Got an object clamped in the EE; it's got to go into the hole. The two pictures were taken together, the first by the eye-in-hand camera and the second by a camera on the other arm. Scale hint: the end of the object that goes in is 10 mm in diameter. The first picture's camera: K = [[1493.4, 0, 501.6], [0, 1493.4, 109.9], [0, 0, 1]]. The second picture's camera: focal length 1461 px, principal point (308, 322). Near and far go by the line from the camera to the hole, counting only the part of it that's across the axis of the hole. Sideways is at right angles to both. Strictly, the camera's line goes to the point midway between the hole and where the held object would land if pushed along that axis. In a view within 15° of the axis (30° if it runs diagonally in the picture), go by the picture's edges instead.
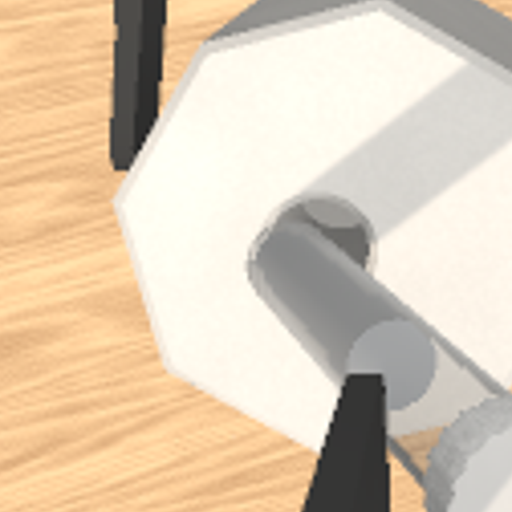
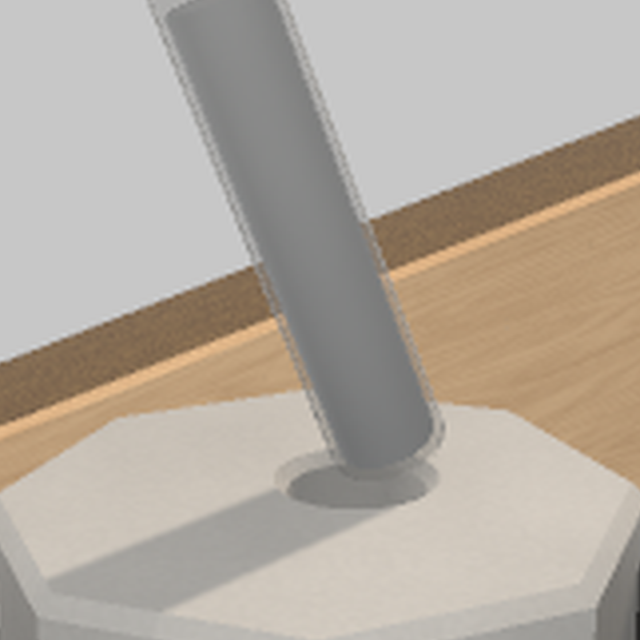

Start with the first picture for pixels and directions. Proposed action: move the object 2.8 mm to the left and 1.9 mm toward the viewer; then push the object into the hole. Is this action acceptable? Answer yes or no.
No. That move goes the wrong way. Swing the object's rear end 18 deg to the left and 10 deg away from the viewer, pivoting on its tip. Shift the object 2.8 mm to the right and 1.9 mm toward the viewer. Then guide it straight in.
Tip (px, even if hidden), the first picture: (287, 261)
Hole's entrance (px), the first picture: (317, 251)
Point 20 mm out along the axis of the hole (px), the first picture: (298, 304)
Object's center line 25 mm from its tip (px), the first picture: (344, 318)
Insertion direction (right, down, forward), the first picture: [-0.02, -0.18, 0.98]
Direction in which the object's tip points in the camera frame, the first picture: [-0.36, -0.13, 0.92]
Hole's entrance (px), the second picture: (356, 476)
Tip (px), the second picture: (392, 452)
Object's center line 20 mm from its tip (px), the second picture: (311, 243)
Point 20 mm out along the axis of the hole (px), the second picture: (354, 247)
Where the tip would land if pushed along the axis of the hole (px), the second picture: (392, 471)
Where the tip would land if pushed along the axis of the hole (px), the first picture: (289, 257)

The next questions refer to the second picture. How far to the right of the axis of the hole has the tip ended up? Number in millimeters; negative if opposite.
3.1
